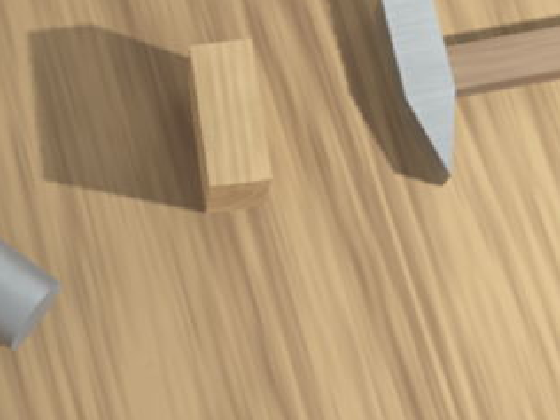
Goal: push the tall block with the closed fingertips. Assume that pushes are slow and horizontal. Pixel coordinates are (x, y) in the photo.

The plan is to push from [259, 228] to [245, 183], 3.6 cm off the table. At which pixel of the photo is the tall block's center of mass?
[228, 128]

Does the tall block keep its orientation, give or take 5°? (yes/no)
yes
